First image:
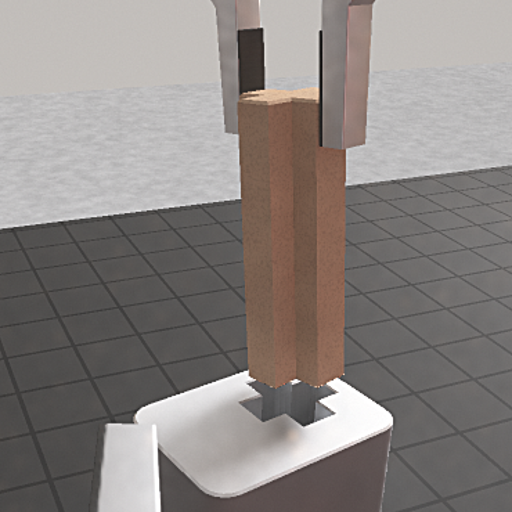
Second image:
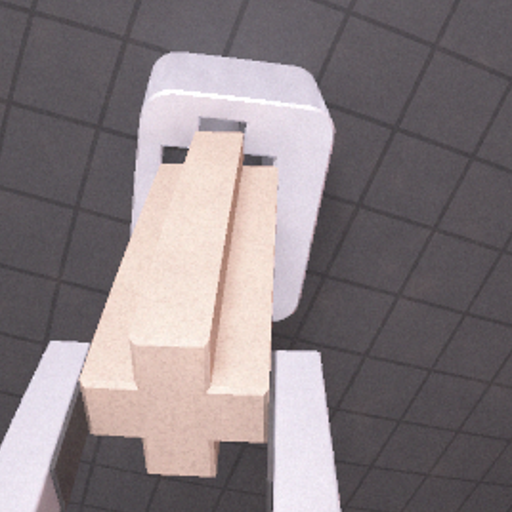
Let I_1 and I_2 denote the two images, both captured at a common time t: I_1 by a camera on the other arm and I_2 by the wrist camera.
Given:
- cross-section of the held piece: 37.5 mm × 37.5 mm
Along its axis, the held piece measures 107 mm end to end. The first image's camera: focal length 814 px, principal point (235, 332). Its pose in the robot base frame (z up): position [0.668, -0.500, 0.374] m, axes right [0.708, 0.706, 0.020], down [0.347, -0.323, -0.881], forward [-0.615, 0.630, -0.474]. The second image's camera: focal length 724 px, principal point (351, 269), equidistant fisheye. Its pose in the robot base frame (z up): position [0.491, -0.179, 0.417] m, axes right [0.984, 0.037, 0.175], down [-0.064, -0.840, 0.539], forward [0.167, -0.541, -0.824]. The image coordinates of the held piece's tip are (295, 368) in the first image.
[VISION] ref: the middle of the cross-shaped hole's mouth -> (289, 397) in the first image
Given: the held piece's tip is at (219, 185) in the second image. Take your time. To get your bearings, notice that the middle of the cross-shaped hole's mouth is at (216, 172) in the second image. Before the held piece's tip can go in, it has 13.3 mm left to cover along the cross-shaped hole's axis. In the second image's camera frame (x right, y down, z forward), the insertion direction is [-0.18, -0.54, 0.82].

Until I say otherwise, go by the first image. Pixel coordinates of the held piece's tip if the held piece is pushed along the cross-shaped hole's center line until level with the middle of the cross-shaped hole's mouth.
(293, 396)
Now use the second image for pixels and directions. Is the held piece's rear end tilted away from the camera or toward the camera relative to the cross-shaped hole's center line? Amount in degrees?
Toward, 1°
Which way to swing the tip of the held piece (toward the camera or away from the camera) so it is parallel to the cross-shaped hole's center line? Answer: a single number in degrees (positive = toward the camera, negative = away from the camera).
1
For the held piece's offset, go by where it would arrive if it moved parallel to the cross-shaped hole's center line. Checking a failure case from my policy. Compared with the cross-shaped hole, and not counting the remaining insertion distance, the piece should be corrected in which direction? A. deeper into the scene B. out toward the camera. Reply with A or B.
A
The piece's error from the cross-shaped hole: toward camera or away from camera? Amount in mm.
Toward camera, 1.8 mm.
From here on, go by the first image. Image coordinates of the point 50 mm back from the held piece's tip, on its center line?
(293, 249)
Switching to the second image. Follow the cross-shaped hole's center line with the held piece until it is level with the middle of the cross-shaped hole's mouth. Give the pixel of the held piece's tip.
(218, 168)
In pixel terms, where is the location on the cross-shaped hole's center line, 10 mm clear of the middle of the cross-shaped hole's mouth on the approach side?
(216, 185)
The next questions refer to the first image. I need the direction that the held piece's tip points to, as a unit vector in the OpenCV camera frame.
[0.04, 0.92, 0.39]
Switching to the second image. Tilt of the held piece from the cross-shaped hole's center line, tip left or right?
Right
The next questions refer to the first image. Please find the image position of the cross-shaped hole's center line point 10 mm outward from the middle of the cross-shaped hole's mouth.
(290, 376)
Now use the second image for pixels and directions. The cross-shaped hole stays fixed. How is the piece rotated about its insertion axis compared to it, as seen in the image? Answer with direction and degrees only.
counterclockwise 7 degrees
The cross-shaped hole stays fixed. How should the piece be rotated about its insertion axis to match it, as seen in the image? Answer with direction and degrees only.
clockwise 7 degrees
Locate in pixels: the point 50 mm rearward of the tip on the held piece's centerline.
(202, 266)
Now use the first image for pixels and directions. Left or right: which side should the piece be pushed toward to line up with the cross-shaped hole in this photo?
left
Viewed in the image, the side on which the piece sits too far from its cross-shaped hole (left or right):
Right
